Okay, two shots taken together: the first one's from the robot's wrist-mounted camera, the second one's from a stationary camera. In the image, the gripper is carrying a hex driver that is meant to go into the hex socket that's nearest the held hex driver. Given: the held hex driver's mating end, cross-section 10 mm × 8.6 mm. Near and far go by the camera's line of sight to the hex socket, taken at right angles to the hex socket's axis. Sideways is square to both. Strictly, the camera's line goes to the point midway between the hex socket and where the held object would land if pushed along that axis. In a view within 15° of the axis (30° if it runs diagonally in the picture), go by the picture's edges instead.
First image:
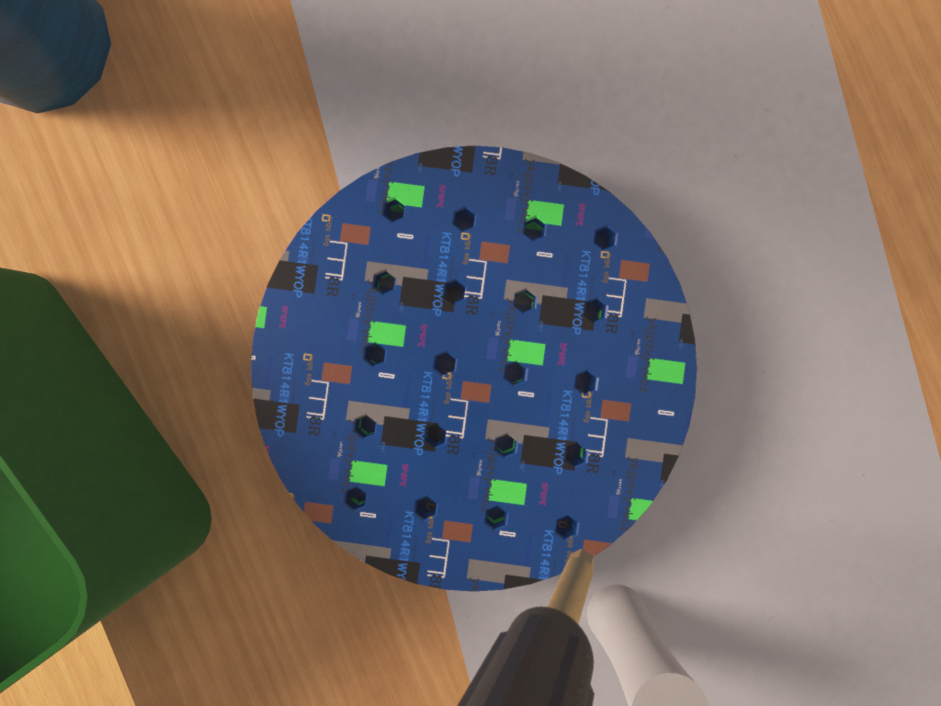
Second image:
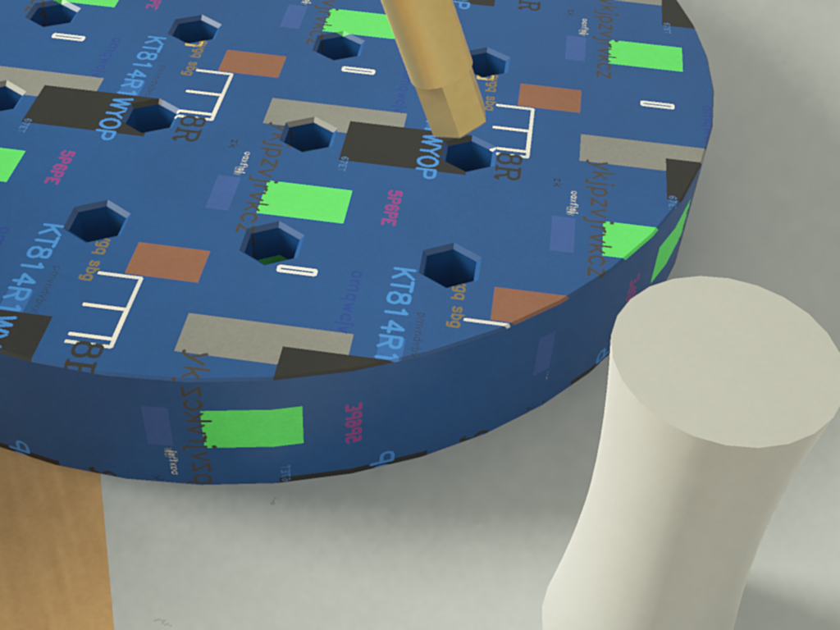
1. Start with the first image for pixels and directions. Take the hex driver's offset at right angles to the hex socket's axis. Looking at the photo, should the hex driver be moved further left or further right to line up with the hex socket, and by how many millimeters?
Further right, 1.0 mm
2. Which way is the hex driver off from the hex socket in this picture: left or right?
left
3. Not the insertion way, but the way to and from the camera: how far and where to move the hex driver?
0.6 mm closer to the camera
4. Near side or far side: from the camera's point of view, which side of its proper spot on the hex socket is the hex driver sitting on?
Far side
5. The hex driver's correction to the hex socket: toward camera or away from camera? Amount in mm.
Toward camera, 0.6 mm.
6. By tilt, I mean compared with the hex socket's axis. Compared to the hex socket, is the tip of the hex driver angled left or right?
Right.
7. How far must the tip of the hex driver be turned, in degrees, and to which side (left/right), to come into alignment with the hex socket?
16 degrees, left
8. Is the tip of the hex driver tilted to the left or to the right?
The tip is tilted to the right.
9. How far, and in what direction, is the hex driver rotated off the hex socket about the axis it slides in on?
8 degrees counterclockwise
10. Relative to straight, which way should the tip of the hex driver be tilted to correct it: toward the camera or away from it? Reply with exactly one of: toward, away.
toward
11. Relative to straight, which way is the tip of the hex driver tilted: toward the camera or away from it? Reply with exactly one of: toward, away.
away
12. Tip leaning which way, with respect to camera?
Away from the camera.
